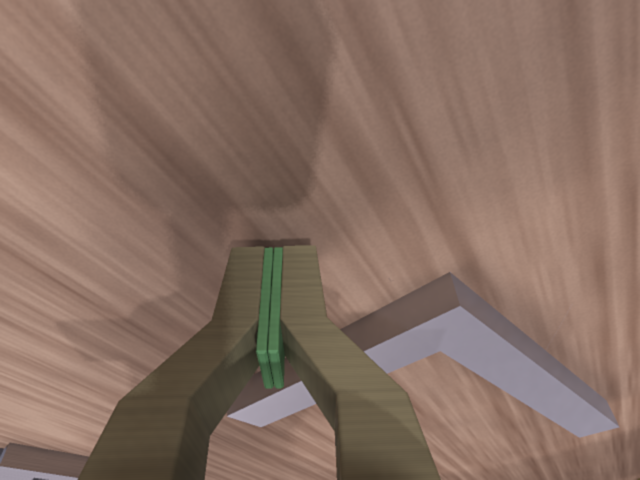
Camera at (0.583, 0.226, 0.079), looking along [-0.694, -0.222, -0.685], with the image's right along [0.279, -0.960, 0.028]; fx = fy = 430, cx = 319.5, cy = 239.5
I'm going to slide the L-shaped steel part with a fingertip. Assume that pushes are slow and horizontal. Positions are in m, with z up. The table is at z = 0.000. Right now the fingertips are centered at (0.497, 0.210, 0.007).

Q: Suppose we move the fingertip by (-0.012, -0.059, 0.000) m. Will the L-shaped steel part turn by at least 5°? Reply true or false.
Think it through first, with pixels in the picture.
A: The push goes from (276, 268) to (455, 322).
In the picture, it goes mostly right.
The center of mass is at (449, 372).
The push's line passes above the center of mass.
Pushing right, above the center of mass, turns it clockwise.
Answer: true

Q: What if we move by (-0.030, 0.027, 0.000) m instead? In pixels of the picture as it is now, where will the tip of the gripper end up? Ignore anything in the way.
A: (163, 316)

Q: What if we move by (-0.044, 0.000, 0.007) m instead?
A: (246, 369)
